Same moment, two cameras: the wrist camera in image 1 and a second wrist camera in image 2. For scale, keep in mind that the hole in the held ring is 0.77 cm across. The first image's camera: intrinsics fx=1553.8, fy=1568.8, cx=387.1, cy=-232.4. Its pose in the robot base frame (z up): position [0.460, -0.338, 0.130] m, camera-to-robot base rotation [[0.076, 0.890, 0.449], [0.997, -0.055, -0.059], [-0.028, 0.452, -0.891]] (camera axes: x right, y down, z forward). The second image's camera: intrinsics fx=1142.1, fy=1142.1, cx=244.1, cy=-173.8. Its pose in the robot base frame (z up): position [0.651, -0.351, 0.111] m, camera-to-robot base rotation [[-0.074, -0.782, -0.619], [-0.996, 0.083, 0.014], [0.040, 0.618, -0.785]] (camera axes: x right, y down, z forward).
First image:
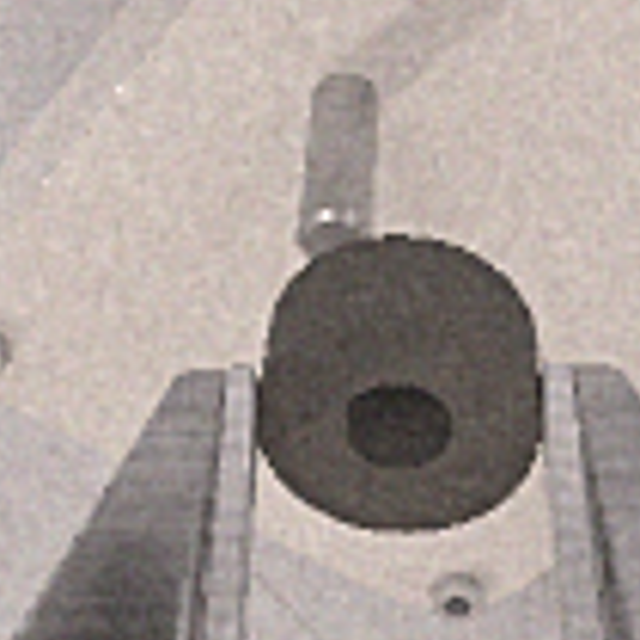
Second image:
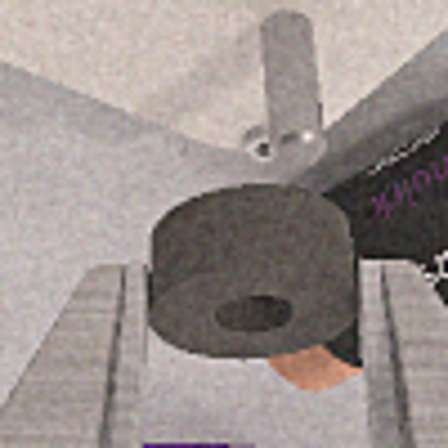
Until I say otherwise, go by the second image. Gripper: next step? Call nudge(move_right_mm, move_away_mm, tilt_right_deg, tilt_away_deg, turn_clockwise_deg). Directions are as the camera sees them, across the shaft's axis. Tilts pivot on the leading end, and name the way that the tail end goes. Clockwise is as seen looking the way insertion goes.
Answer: nudge(5.6, 0.5, -1, -4, 0)
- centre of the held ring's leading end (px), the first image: (402, 342)
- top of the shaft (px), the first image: (334, 245)
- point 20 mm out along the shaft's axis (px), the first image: (316, 460)
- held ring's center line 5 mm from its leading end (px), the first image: (399, 393)
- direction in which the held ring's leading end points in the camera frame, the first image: [0.05, -0.38, 0.92]
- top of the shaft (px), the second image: (298, 154)
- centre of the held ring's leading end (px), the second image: (249, 235)
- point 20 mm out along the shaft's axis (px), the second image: (315, 336)
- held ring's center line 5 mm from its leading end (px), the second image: (252, 283)
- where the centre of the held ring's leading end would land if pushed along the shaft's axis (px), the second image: (245, 155)
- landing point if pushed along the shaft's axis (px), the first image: (404, 248)
